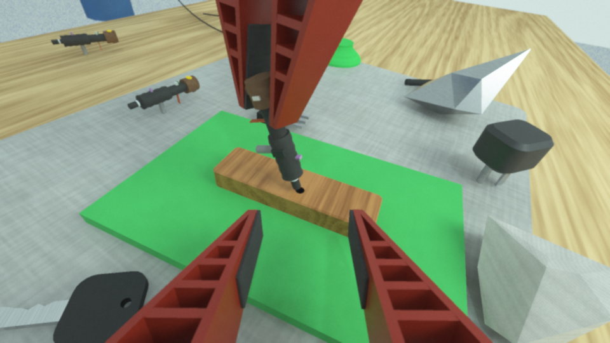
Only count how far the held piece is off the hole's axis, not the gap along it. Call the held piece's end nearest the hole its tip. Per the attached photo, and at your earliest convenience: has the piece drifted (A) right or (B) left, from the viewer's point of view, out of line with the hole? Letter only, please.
B
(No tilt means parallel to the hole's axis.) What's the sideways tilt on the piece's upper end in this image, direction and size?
Left, 19°
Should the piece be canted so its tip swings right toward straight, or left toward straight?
Left
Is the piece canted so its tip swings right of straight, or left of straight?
Right
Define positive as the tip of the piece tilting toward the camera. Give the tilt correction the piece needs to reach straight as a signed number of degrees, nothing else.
-6
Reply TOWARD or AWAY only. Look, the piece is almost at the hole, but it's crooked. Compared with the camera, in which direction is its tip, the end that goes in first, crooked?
TOWARD
